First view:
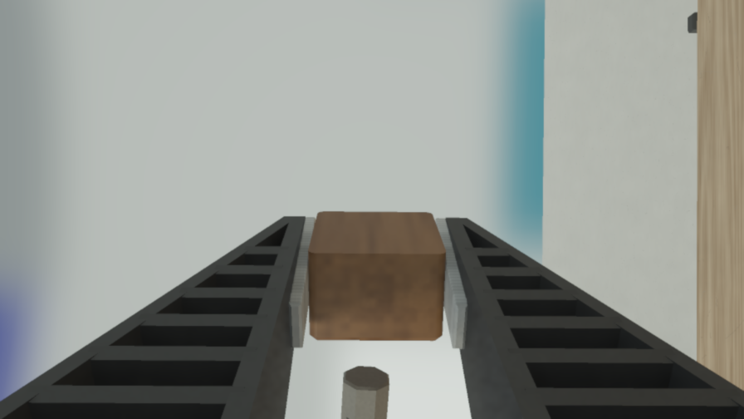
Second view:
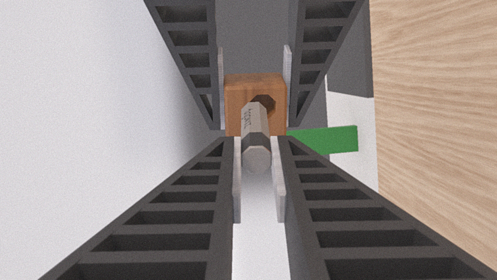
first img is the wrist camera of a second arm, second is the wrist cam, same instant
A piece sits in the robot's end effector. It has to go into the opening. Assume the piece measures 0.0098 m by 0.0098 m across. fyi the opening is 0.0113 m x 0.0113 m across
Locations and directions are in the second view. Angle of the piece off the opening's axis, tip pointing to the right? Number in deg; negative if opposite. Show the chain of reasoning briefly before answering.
Tip at (253, 113)
30 mm back along its center line: (255, 146)
If it were straight, that would be at (260, 146)
The difference has a component of 4.5 px to the left
At about 2.98 px/mm, that's 4.5 / 2.98 = 1.5 mm
Its rear end leans asin(1.5 / 30) = 3° that way, so its tip points to the right
Answer: 3

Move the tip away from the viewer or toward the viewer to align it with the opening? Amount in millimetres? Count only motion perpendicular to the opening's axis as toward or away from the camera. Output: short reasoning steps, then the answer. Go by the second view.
The second view: tip at (253, 113), opening at (262, 107)
The first view: tip at (366, 376), opening at (388, 323)
Let g be the gap along the axis, d the offset away from the second view's camera, and s the offset to the right in the second view
s ≈ -4.0 mm
In the second view it looks 1.5 mm out along the axis: 0.37 g + 0.93 d + 0.03 s = 1.5
In the first view it looks 11.1 mm out along the axis: 0.91 g - 0.41 d + 0.07 s = 11.1
Solving: g = 11.3 mm, d = -2.7 mm
Answer: away, 2.7 mm

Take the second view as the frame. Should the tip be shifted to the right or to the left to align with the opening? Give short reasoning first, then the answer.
Tip at (253, 113), opening at (262, 107)
Gap along the axis ≈ 11.2 mm
Pushed straight in, it lands at (251, 103)
Its miss has a component of 9.5 px to the left
Scale that way ≈ 2.38 px/mm
Offset = 9.5 / 2.38 = 4.0 mm
Answer: right
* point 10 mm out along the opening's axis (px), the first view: (387, 366)
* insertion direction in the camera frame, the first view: [0.01, -0.97, -0.25]
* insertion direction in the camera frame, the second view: [-0.06, -0.41, 0.91]
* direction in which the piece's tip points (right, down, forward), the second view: [-0.01, -0.42, 0.91]
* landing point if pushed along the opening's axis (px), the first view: (366, 327)

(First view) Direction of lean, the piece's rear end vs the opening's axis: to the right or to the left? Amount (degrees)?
left, 3°
